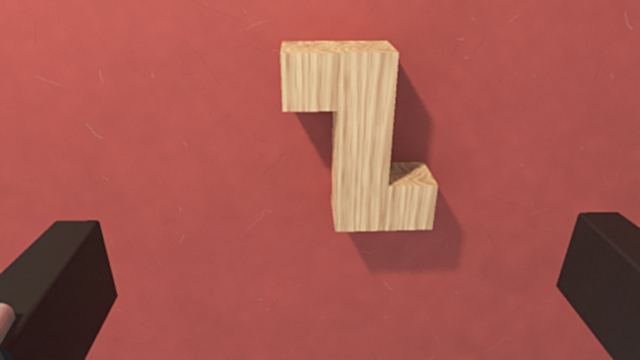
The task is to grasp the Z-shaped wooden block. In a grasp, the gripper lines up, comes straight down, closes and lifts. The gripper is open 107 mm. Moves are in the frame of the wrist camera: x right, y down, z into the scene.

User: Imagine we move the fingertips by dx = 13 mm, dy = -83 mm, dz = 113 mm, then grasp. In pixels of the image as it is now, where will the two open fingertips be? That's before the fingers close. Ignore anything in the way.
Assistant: (246, 44) and (467, 44)

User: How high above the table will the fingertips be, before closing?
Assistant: 12 mm

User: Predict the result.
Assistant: It's held firmly, and lifts cleanly.

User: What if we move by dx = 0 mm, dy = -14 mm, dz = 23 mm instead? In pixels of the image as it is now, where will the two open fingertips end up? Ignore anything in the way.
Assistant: (147, 194) and (523, 189)

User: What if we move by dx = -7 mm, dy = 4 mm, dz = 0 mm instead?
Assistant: (76, 279) and (535, 269)

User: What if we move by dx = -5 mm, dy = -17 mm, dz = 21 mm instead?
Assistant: (128, 186) and (510, 181)

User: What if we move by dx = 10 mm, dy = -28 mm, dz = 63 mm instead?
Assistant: (216, 155) and (502, 152)

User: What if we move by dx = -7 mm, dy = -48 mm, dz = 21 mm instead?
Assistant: (119, 71) and (502, 71)
